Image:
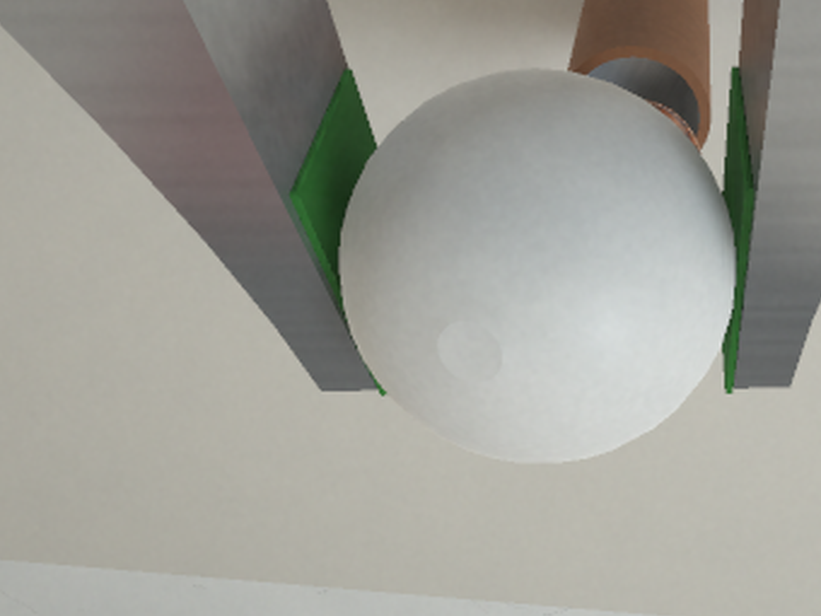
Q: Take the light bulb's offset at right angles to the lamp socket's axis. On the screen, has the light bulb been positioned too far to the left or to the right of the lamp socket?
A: It has been positioned too far to the right.
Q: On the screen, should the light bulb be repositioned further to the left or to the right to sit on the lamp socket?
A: It should be repositioned further to the left.
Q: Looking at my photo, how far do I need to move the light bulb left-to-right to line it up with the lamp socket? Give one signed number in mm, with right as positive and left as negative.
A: -0.9 mm
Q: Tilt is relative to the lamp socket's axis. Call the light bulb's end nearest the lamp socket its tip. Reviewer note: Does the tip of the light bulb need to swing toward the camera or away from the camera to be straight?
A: The tip needs to swing 19° toward the camera.
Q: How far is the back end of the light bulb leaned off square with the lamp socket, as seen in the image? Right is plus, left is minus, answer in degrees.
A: -11°
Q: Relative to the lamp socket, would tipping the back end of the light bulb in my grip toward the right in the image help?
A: Yes
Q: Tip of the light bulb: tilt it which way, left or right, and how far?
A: 11° to the left
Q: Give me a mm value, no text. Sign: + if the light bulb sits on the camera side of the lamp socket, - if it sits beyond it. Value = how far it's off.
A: 1.0
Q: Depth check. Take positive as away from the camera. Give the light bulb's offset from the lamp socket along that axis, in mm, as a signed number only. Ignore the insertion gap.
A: -1.0
